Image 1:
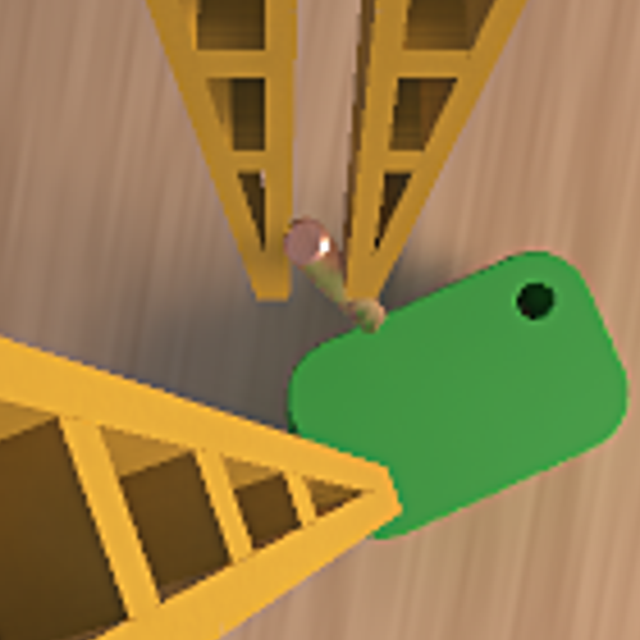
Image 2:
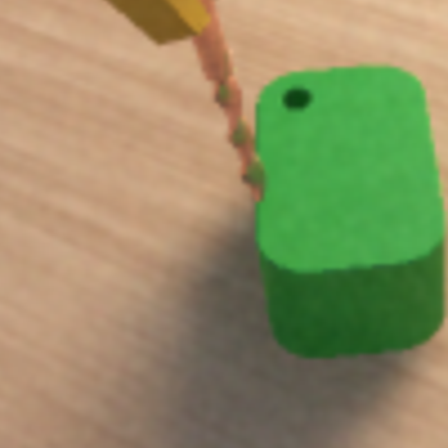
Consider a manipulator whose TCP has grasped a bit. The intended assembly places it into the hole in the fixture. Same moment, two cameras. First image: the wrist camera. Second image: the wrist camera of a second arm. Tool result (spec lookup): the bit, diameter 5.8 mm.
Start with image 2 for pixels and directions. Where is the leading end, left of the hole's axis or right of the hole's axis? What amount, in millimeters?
left, 11.6 mm

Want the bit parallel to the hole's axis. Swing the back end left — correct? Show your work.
Leading end at (257, 191)
50 mm back along its center line: (212, 51)
If it were straight, that would be at (229, 14)
The difference has a component of 20.7 px left
At about 5.38 px/mm, that's 20.7 / 5.38 = 3.8 mm
Its back end leans asin(3.8 / 50) = 4° that way, so its leading end points right
Answer: no

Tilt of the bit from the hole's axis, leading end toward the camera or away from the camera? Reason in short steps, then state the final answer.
If it were straight, the bit would be seen about 43° from end-on
It's seen about 33° from end-on
Its back end leans 43 - 33 = 10° toward the camera, so its leading end points away from the camera
Answer: away

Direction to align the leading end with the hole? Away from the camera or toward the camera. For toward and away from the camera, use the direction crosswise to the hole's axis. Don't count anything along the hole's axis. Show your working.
Image 2: leading end at (257, 191), hole at (296, 98)
Image 1: leading end at (373, 321), hole at (535, 300)
Let g be the gap along the axis, d the offset away from image 2's camera, and s the offset to the right in image 2
s ≈ -11.6 mm
In image 2 it looks -19.2 mm out along the axis: 0.73 g + 0.68 d + 0.02 s = -19.2
In image 1 it looks -26.5 mm out along the axis: 0.28 g + 0.95 d - 0.13 s = -26.5
Solving: g = 2.0 mm, d = -30.1 mm
Answer: away

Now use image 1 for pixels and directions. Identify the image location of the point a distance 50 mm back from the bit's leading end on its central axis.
(337, 278)

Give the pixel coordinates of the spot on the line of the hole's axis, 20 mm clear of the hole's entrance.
(561, 280)

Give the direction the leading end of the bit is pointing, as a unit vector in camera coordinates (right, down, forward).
[0.20, -0.06, 0.98]

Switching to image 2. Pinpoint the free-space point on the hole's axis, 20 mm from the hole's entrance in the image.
(289, 35)

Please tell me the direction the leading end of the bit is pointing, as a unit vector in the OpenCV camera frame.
[0.06, 0.62, 0.78]

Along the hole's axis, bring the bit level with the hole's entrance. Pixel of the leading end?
(258, 196)

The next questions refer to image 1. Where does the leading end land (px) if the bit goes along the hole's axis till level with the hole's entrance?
(372, 322)

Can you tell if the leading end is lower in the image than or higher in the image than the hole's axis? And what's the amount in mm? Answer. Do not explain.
lower, 4.4 mm

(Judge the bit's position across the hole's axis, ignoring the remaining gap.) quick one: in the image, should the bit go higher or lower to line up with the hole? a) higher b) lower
a
